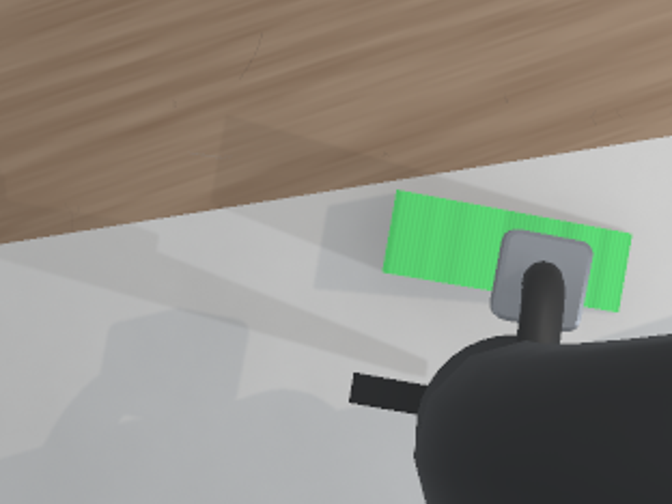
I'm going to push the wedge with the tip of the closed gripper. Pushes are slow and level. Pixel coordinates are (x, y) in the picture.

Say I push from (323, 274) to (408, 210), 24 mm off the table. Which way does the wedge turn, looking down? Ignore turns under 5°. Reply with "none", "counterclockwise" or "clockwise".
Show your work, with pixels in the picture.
In the picture, it goes mostly right.
The center of mass is at (475, 246).
The push's line passes above the center of mass.
Pushing right, above the center of mass, turns it clockwise.
Answer: clockwise
